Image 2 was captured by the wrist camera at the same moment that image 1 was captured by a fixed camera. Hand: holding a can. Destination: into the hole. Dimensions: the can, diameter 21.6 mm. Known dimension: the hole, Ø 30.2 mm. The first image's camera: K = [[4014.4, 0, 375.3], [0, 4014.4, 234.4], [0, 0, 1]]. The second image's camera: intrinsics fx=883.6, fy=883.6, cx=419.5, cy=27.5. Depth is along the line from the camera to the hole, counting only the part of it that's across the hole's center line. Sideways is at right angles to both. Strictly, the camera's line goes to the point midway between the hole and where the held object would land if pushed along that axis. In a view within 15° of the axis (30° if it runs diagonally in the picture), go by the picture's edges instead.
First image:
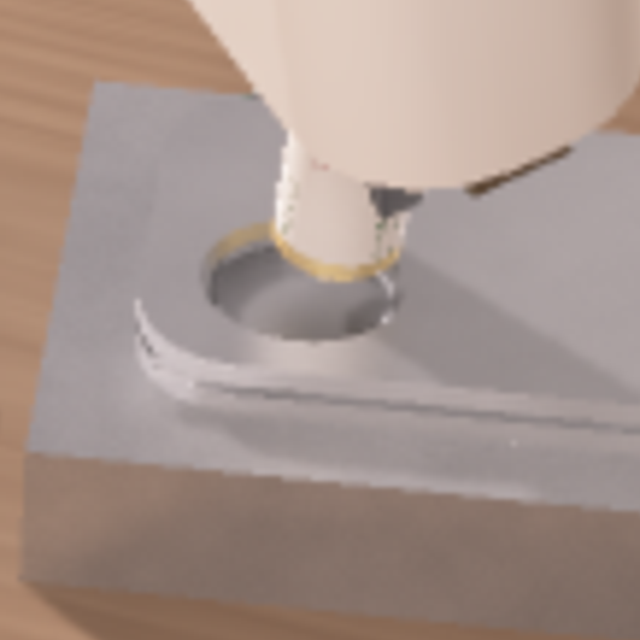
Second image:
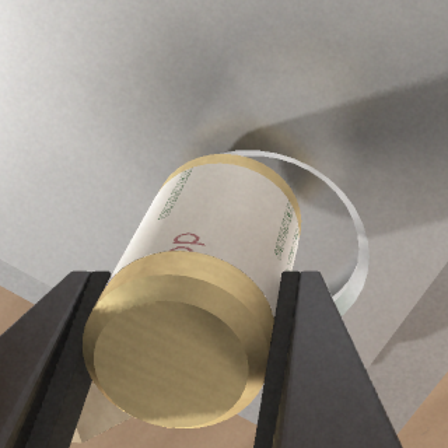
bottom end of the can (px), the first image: (335, 246)
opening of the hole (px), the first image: (302, 279)
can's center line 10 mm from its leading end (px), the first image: (343, 200)
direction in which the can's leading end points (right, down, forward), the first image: [-0.14, 0.76, 0.64]
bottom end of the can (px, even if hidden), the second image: (231, 212)
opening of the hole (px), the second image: (260, 248)
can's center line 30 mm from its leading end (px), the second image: (179, 344)
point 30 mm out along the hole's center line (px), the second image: (196, 386)
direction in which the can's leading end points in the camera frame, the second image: [0.00, -0.32, 0.95]
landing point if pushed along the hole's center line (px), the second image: (235, 203)
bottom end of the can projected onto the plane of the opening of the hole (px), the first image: (334, 258)
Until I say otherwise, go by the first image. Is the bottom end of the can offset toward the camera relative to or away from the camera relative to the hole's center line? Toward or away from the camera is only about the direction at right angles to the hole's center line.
away
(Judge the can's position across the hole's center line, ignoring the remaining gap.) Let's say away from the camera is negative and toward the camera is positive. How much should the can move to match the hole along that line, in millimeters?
+6.9 mm
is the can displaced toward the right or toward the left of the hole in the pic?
toward the right
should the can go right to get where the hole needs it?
no
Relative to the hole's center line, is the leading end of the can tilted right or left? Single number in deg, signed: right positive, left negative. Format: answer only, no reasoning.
-3
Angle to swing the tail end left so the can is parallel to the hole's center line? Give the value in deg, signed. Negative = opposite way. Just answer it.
3
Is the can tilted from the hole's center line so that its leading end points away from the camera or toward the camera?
away
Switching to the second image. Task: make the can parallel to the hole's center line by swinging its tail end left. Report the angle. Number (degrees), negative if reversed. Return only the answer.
4
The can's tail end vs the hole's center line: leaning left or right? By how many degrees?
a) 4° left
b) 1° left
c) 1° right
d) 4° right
d
